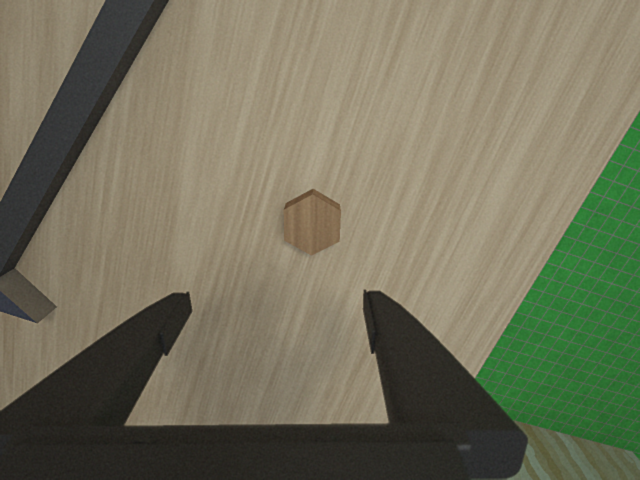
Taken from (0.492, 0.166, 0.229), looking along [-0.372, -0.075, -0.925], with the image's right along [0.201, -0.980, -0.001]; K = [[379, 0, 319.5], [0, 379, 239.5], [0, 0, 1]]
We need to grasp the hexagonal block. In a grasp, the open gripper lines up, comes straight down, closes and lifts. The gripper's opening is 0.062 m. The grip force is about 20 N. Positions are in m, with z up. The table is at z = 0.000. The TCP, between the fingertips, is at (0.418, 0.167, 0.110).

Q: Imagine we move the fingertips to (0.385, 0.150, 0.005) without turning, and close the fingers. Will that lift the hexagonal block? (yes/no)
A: no

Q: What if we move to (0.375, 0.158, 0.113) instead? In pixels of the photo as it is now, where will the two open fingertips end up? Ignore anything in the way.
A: (204, 400) and (359, 398)

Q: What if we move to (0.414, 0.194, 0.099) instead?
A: (129, 283) and (290, 281)
